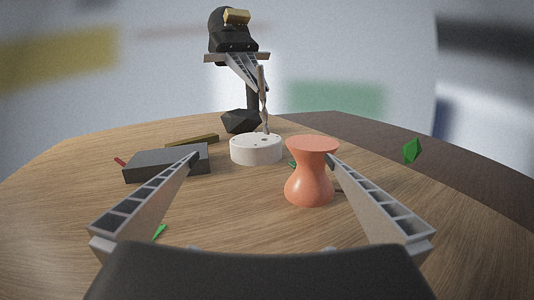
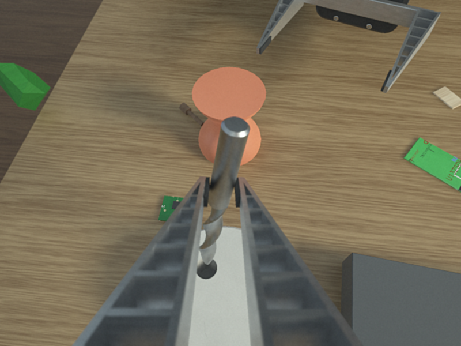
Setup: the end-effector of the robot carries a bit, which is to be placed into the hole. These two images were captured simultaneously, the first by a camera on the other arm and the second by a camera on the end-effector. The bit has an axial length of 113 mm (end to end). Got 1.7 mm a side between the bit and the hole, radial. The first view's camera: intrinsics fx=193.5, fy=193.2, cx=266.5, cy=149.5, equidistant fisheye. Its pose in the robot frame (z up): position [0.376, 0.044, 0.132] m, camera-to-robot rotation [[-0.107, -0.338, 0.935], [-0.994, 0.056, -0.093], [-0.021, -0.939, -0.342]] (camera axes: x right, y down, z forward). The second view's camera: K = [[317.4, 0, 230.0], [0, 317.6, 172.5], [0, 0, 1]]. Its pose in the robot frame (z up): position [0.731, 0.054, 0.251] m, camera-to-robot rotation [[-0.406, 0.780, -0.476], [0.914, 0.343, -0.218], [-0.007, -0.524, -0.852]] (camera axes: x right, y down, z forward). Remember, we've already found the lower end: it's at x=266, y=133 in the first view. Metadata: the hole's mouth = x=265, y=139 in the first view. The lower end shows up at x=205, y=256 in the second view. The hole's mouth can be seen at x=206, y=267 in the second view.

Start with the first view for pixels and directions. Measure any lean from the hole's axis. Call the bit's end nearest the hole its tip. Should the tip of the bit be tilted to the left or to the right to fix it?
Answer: The tip should be tilted to the left.
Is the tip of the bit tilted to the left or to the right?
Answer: The tip is tilted to the right.
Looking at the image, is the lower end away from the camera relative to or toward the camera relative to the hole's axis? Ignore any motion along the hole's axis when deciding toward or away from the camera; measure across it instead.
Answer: toward
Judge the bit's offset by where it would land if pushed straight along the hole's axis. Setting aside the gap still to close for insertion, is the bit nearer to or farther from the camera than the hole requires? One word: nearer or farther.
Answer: nearer
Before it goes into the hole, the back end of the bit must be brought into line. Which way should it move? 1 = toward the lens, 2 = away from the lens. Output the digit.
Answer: 2
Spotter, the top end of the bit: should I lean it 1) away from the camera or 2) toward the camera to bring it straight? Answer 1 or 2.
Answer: 1
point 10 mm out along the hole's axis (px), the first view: x=265, y=133
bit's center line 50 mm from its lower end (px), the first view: x=263, y=105
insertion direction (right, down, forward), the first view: [0.02, 0.94, 0.34]
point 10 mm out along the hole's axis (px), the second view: x=205, y=263
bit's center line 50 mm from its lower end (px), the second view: x=215, y=214
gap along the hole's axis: 10.9 mm
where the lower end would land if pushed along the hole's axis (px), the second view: x=206, y=261
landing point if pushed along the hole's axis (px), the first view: x=266, y=140
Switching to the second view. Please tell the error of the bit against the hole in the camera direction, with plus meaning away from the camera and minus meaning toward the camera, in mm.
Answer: +4.2 mm
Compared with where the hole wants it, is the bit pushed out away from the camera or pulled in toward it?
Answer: Pushed out
